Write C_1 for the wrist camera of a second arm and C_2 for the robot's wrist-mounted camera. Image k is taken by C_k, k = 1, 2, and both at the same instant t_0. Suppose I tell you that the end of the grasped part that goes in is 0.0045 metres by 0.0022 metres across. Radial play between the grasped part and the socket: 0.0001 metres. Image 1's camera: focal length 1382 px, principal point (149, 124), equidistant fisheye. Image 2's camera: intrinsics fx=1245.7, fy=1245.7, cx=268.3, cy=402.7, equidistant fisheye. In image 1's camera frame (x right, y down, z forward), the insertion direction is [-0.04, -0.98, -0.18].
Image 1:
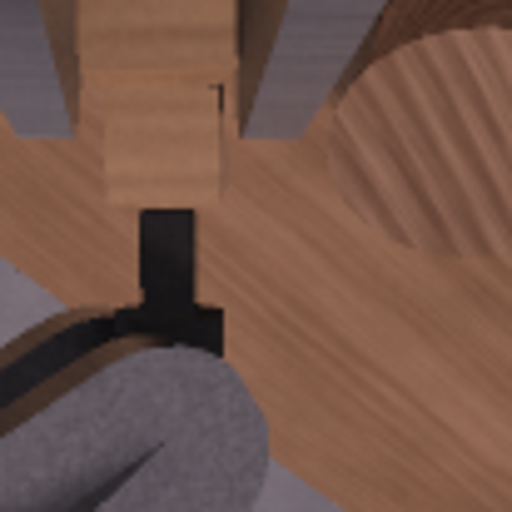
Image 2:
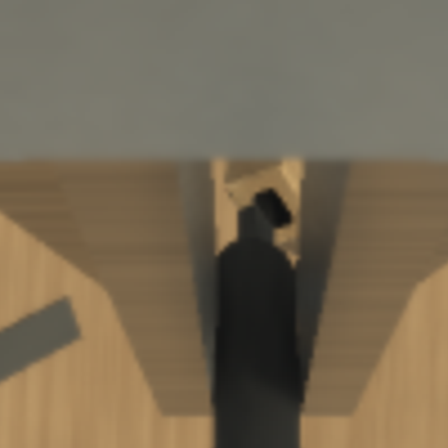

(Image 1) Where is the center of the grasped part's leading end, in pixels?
(167, 209)
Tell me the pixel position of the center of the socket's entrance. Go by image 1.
(168, 198)
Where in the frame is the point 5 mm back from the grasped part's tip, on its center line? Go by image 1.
(168, 270)
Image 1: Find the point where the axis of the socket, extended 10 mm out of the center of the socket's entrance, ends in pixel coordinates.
(172, 316)
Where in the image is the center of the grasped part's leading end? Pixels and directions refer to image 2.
(256, 221)
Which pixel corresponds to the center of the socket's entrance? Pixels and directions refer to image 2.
(273, 209)
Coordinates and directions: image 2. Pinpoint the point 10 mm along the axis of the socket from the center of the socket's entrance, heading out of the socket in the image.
(265, 274)
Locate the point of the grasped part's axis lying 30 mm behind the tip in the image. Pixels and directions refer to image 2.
(257, 437)
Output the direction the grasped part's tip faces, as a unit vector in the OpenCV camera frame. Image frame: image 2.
[-0.01, -0.70, 0.72]
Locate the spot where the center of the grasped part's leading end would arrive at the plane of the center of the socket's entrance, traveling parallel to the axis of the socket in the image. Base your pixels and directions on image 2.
(257, 212)
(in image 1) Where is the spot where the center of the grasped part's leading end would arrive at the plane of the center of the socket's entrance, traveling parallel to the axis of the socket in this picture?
(166, 193)
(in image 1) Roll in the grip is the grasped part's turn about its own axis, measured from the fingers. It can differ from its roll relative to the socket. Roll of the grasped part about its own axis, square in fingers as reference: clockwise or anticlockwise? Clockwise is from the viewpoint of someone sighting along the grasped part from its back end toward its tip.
Anticlockwise
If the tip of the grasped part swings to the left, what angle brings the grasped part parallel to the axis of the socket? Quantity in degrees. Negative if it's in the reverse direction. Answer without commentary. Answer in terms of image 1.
1.0
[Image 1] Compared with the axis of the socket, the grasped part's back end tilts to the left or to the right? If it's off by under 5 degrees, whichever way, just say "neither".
neither
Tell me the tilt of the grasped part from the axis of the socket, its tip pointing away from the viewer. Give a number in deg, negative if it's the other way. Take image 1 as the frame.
5.6
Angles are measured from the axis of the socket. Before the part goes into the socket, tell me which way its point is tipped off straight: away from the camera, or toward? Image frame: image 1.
Away
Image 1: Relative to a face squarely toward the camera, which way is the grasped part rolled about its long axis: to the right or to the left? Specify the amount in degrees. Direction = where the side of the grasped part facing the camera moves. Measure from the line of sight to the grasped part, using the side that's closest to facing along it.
Hard to tell from this view: somewhere between 25.0 degrees left and 17.0 degrees right. A closer look or another angle would help.
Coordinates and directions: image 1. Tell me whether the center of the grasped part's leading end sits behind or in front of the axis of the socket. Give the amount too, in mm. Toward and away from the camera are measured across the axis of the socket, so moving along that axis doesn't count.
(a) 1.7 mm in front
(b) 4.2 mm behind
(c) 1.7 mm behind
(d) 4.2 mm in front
c
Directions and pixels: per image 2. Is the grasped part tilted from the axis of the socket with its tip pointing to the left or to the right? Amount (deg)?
Left, 4.4 degrees
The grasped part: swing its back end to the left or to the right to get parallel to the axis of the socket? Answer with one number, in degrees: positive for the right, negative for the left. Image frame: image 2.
-4.4
